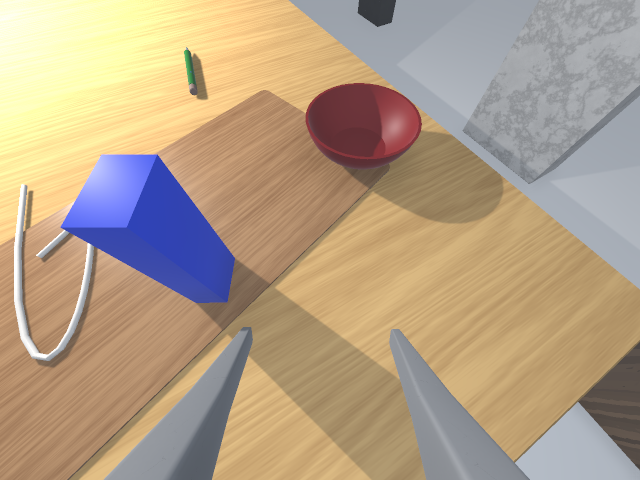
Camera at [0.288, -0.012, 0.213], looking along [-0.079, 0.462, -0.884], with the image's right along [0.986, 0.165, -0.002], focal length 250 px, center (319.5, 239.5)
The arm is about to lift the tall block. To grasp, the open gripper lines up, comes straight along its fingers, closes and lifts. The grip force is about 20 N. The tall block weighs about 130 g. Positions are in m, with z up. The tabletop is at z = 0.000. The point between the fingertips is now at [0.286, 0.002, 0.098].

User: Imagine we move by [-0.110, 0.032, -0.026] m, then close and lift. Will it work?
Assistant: Yes

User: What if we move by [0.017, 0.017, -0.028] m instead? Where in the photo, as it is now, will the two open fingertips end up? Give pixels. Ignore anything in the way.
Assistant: [301, 314] and [409, 315]

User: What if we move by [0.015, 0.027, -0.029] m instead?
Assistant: [302, 295] and [406, 297]

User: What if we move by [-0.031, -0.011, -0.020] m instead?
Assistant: [196, 351] and [317, 353]

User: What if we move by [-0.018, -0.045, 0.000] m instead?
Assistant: [166, 456] and [333, 459]

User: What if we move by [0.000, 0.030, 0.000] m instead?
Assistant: [269, 270] and [392, 272]

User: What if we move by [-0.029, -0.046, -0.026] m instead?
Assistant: [174, 435] and [306, 438]

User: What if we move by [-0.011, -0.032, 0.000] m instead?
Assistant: [200, 415] and [357, 418]

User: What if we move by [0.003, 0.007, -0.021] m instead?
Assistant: [270, 325] and [385, 327]
